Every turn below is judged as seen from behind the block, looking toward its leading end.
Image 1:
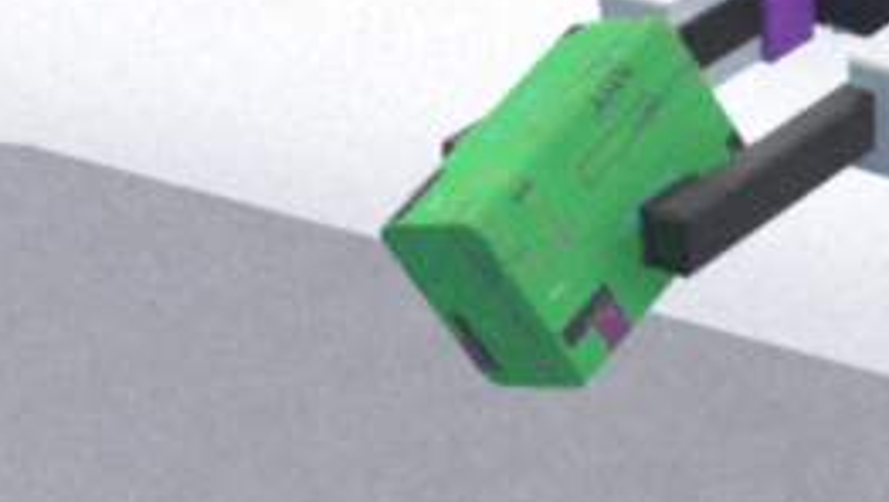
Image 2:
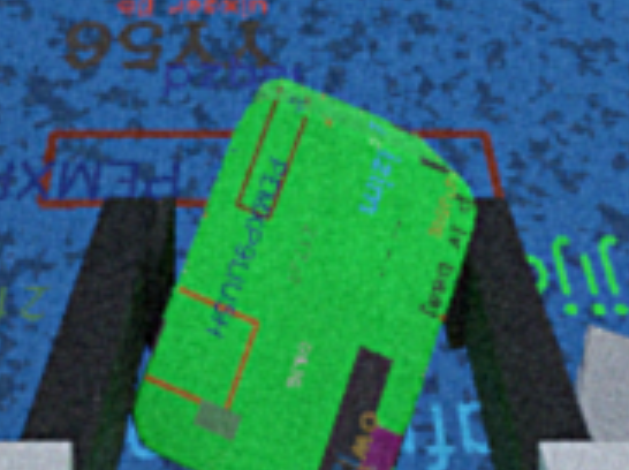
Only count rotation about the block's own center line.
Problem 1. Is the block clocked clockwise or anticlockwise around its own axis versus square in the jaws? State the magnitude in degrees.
Clockwise, 21 degrees
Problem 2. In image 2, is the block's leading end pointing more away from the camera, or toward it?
Away
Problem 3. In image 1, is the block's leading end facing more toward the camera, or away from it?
Toward
